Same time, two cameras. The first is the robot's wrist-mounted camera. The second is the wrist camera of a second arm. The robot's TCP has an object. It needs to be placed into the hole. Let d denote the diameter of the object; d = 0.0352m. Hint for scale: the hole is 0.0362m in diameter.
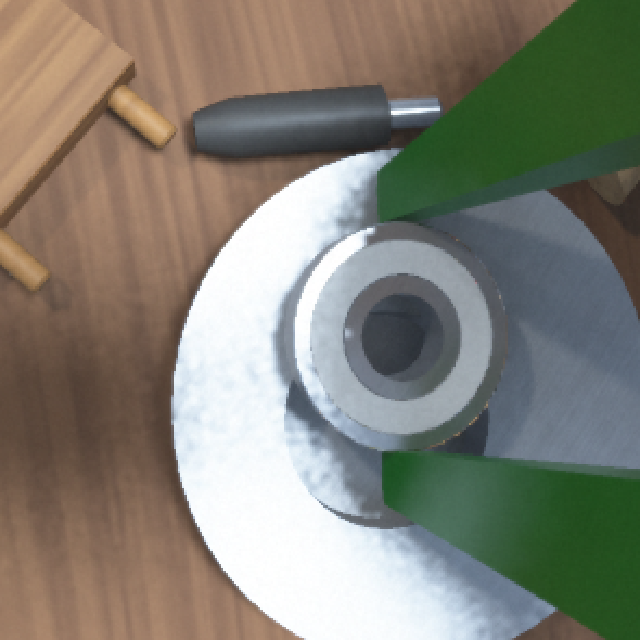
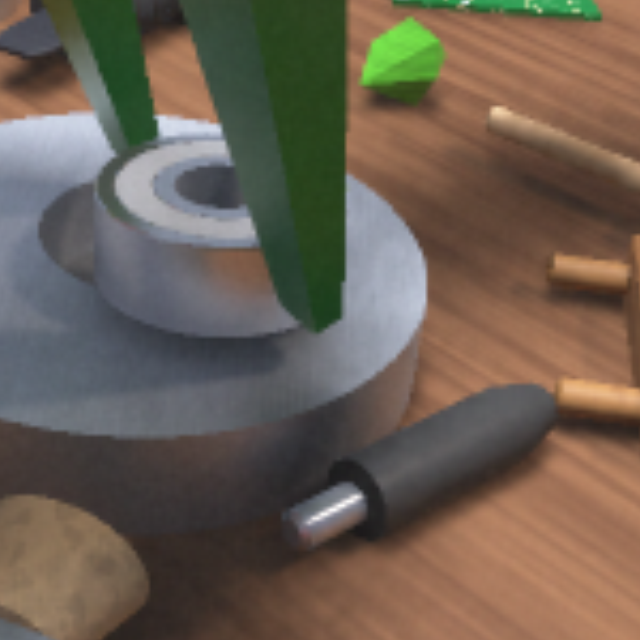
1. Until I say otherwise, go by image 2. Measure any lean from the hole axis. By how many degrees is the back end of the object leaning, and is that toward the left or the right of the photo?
2°, toward the left.
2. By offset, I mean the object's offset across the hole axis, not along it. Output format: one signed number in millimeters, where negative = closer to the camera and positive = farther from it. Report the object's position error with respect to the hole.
-11.3
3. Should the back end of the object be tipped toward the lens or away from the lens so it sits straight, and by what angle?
Toward the lens, 2°
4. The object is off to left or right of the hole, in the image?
Right
